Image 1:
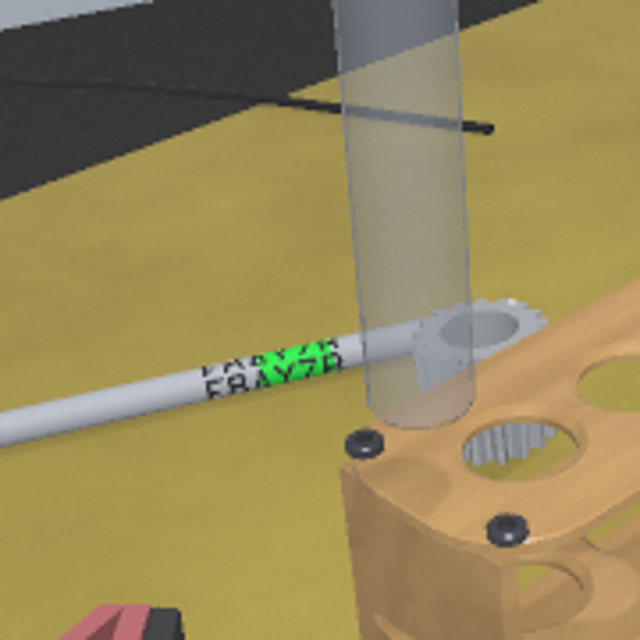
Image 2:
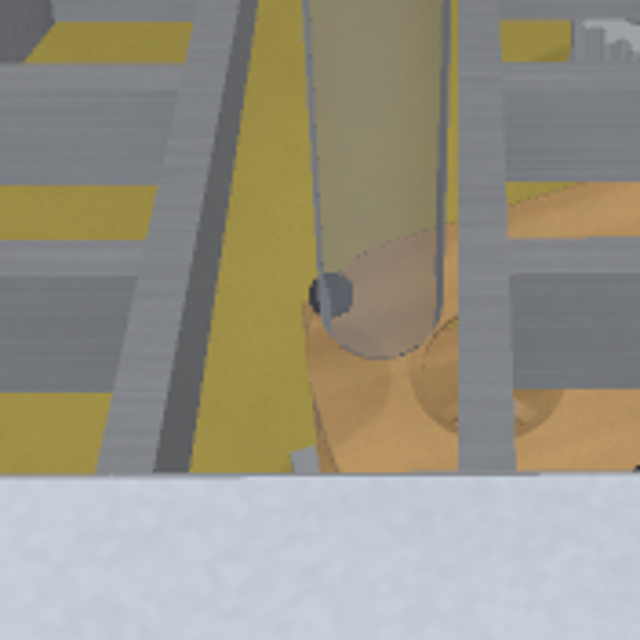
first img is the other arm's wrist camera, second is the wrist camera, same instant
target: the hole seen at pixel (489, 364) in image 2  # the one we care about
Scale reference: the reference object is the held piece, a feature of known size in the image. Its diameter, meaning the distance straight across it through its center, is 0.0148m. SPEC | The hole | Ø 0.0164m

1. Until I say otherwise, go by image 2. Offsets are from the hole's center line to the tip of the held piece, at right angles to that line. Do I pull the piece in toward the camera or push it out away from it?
Pull it in toward the camera, 3.0 mm.
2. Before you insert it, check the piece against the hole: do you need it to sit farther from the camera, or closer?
Closer
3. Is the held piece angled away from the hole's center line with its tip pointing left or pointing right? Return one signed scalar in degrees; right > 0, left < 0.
-1.4
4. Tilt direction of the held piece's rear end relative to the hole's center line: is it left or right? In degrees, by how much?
1.4° right
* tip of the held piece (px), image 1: (421, 403)
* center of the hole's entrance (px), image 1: (518, 441)
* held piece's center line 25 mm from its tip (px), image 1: (410, 241)
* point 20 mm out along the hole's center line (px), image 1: (511, 319)
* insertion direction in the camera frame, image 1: [0.04, 0.85, 0.52]
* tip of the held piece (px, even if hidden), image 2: (381, 306)
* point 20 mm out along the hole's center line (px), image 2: (490, 276)
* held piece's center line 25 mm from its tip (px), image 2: (379, 189)
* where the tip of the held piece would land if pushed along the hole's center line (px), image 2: (383, 344)
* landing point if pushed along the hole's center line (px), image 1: (426, 457)
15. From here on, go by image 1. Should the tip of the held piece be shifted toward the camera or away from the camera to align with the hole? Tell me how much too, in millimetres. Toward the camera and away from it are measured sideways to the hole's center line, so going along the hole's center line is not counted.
2.1 mm away
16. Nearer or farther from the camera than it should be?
nearer
